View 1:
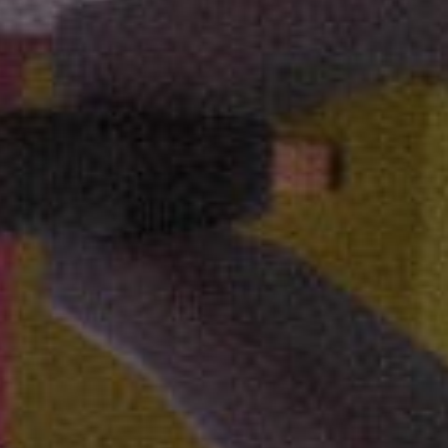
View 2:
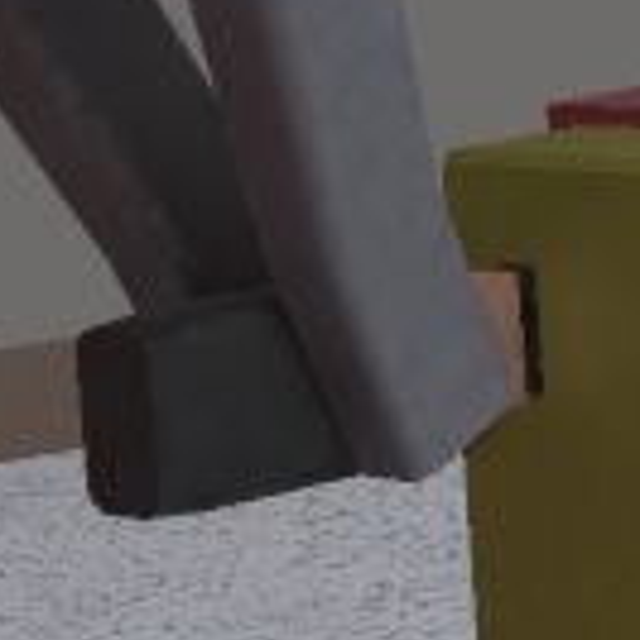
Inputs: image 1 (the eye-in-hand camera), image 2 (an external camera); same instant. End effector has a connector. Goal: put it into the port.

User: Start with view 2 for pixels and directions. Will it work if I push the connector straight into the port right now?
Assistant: Yes. It's lined up and straight, so slide it straight in.
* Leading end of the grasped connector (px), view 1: (277, 160)
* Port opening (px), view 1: (289, 160)
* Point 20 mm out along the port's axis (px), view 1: (160, 163)
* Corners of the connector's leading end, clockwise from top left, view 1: (229, 133), (330, 141), (328, 188), (226, 178)
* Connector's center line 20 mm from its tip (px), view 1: (146, 163)
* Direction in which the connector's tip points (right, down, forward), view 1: [0.65, 0.04, 0.76]
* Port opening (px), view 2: (520, 332)
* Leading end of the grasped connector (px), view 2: (506, 337)
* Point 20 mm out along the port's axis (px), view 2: (357, 368)
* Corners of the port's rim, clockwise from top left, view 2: (495, 262), (535, 265), (544, 402), (505, 398)
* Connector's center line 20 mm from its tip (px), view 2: (342, 374)
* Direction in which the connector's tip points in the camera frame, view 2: [0.74, -0.16, 0.65]
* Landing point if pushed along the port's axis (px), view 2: (520, 334)
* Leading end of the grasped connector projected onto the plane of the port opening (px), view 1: (287, 160)
